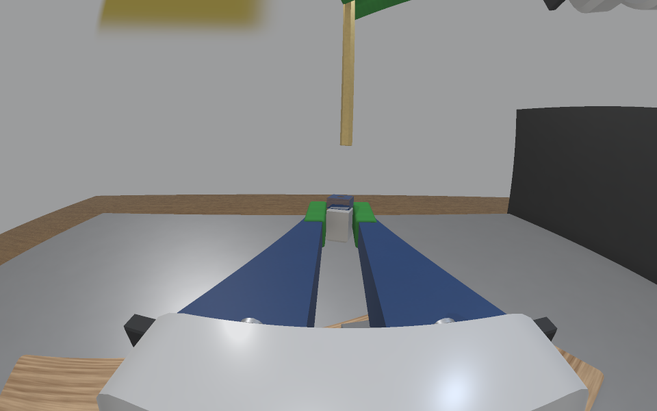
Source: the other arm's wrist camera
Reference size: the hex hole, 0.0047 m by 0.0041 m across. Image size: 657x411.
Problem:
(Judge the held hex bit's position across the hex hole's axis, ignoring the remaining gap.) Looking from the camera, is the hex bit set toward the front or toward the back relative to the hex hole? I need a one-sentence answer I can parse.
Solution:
It is set toward the front.
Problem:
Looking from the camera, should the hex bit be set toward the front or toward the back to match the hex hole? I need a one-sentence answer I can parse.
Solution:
It should be set toward the back.
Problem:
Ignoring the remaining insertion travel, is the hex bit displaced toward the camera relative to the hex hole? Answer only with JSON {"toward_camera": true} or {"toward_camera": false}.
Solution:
{"toward_camera": true}
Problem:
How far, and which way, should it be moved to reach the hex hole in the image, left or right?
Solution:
1.4 mm left
